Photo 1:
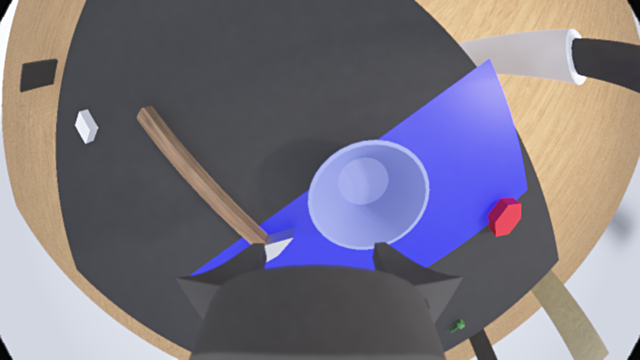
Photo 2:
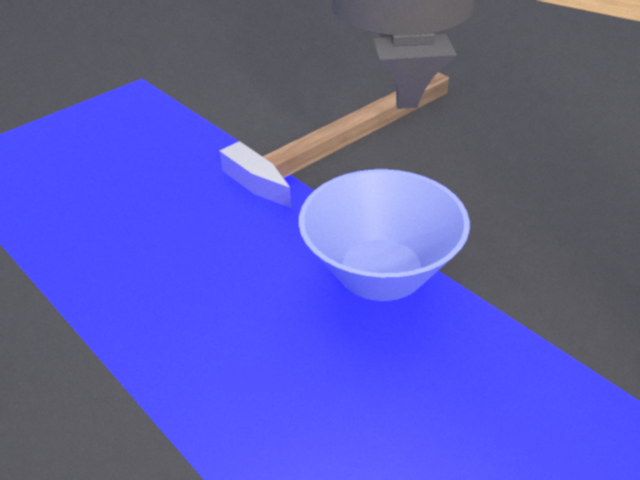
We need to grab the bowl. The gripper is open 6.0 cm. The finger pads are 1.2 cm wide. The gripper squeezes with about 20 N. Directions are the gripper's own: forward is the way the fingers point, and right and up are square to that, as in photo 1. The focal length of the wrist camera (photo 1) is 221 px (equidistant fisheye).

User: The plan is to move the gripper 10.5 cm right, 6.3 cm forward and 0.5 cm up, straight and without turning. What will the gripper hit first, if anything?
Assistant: Nothing
